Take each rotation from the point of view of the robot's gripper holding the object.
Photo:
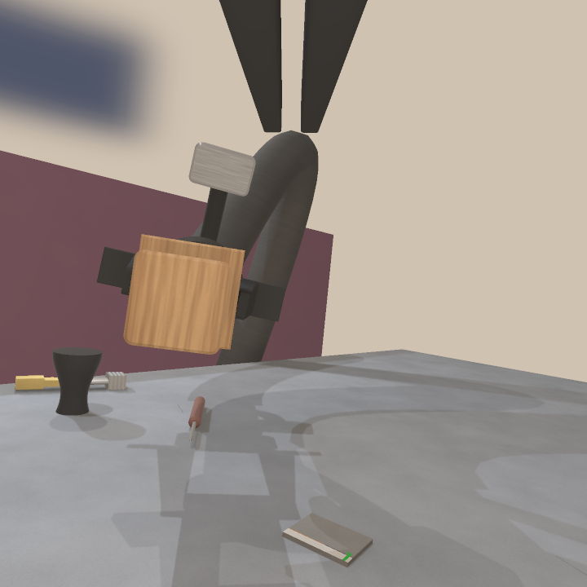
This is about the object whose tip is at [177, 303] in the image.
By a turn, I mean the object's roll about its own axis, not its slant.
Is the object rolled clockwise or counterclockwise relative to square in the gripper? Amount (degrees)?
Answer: clockwise, 4°
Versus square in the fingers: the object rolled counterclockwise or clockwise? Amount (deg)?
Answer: clockwise, 4°
